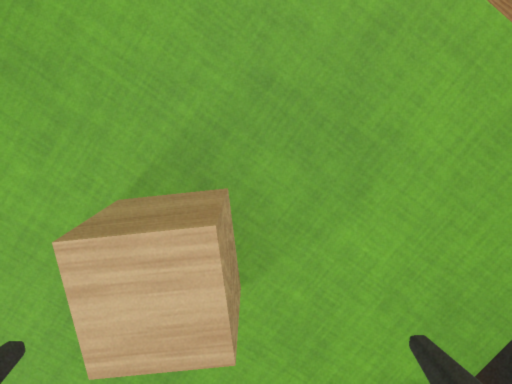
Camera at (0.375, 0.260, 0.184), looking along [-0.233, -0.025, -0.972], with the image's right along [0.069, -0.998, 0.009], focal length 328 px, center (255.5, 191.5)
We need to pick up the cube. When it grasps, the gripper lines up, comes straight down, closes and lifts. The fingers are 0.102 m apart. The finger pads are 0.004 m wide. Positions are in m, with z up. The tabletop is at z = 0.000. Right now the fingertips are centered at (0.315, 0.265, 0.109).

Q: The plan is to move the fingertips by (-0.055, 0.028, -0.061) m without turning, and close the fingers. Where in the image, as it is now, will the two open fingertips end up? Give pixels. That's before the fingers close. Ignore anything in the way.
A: (61, 355) and (273, 352)

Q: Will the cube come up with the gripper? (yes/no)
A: no

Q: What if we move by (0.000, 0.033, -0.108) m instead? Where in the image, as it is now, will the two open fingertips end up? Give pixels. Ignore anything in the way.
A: (91, 215) and (267, 213)

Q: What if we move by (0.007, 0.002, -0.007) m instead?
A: (32, 309) and (395, 304)

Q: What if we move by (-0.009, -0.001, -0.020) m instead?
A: (71, 327) and (379, 323)

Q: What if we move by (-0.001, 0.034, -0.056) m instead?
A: (32, 253) and (270, 250)
